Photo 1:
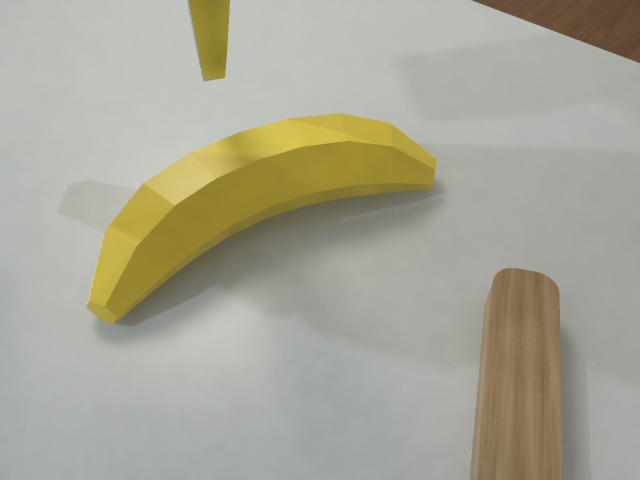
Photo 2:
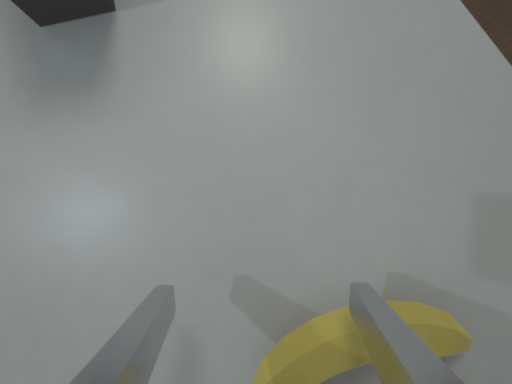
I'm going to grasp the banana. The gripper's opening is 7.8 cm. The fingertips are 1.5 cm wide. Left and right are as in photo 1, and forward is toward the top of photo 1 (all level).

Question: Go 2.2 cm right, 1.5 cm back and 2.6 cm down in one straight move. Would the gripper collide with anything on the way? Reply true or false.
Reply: true
